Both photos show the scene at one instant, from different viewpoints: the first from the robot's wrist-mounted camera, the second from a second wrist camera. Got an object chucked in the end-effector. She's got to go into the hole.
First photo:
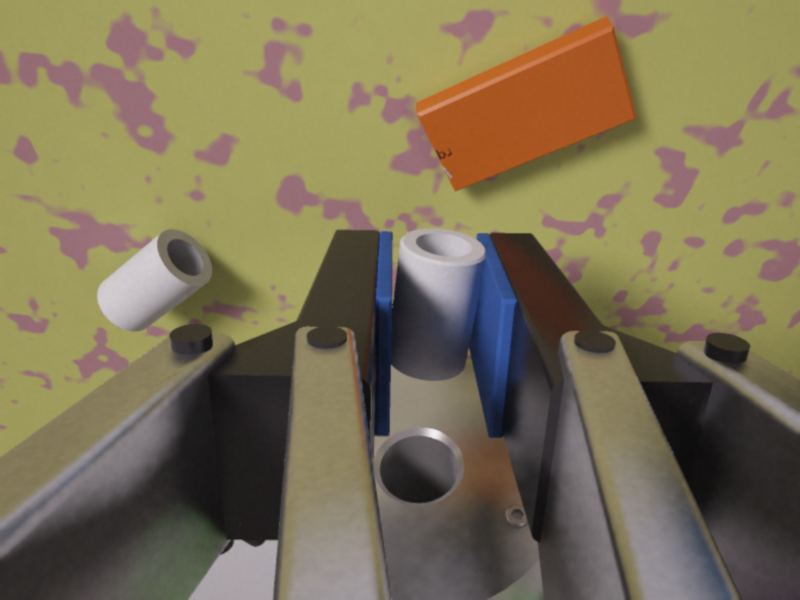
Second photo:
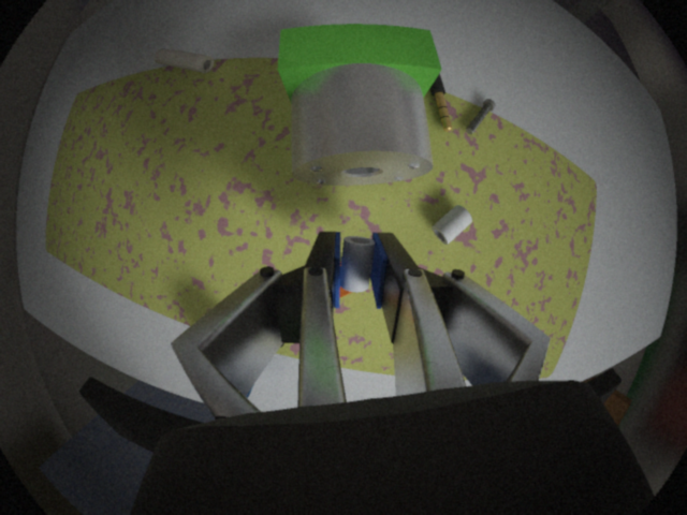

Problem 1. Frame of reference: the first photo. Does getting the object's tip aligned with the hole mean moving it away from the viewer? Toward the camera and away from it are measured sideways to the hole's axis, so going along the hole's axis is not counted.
No

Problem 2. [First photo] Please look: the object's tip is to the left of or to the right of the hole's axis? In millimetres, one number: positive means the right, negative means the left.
+3

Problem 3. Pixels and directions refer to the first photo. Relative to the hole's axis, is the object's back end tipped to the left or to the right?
Right

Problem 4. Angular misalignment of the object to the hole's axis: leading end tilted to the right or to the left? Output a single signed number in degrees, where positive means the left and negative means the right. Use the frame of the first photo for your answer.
+9

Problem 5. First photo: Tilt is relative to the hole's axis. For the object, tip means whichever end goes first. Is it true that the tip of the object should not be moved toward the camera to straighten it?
Yes
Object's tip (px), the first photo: (426, 357)
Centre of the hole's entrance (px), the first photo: (418, 464)
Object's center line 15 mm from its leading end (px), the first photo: (437, 285)
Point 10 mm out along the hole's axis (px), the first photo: (417, 436)
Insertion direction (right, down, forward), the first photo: [0.05, 0.74, 0.67]
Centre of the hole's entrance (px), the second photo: (361, 172)
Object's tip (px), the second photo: (359, 240)
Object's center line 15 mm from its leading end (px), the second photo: (355, 270)
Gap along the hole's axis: 31 mm
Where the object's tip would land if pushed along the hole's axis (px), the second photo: (355, 174)
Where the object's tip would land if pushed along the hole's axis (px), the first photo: (429, 454)
